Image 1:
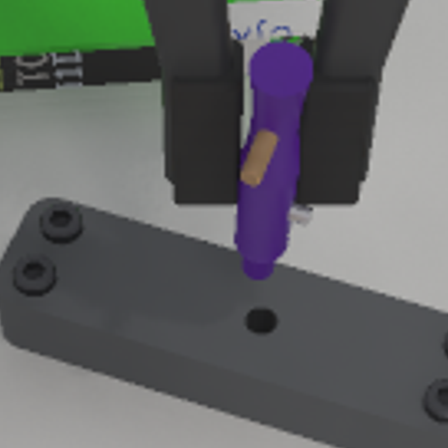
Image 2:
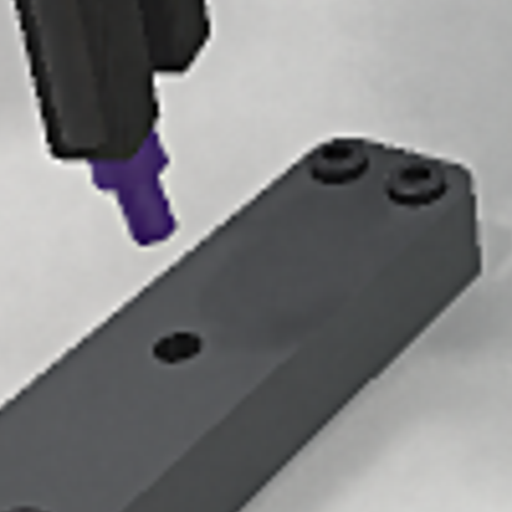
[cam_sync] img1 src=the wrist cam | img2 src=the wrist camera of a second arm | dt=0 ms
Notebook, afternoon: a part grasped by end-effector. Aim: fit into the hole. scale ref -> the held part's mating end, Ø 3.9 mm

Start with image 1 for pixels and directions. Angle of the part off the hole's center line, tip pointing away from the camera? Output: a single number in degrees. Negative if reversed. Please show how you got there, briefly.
Tip at (258, 266)
30 mm back along its center line: (275, 115)
If it were straight, that would be at (267, 79)
The difference has a component of 32.8 px towards the camera
At about 7.41 px/mm, that's 32.8 / 7.41 = 4.4 mm
Its upper end leans asin(4.4 / 30) = 8° that way, so its tip points away from the camera
So: 8

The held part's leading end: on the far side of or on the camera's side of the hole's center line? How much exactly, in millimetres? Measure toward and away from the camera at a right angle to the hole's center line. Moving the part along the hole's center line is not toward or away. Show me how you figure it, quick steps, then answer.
Image 1: tip at (258, 266), hole at (261, 321)
Image 2: tip at (154, 232), hole at (178, 347)
Let g be the gap along the axis, d the offset away from image 1's camera, and s the offset to the right in image 1
s ≈ -0.8 mm
In image 1 it looks 6.4 mm out along the axis: 0.6 g + 0.8 d = 6.4
In image 2 it looks 9.9 mm out along the axis: 0.81 g - 0.27 d - 0.51 s = 9.9
Solving: g = 11.5 mm, d = -0.6 mm
So: camera's side, 0.6 mm

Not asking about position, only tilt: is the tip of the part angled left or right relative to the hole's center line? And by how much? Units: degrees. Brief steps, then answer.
Tip at (258, 266)
30 mm back along its center line: (275, 115)
If it were straight, that would be at (267, 79)
The difference has a component of 9.8 px right
At about 9.79 px/mm, that's 9.8 / 9.79 = 1.0 mm
Its upper end leans asin(1.0 / 30) = 2° that way, so its tip points left
So: left, 2 deg

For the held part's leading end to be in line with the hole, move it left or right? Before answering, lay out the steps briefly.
Tip at (258, 266), hole at (261, 321)
Gap along the axis ≈ 11.5 mm
Pushed straight in, it lands at (255, 324)
Its miss has a component of 6.0 px left
Scale that way ≈ 7.78 px/mm
Offset = 6.0 / 7.78 = 0.8 mm
So: right

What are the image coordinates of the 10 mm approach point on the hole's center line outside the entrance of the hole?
(264, 271)

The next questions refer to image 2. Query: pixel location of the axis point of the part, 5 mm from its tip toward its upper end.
(136, 183)

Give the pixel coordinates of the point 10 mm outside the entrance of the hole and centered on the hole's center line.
(160, 252)

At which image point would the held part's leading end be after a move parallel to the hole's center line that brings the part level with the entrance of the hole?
(175, 341)

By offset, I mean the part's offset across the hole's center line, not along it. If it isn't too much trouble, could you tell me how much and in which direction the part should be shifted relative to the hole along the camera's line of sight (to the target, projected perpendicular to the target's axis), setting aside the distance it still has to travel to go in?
0.9 mm toward the camera
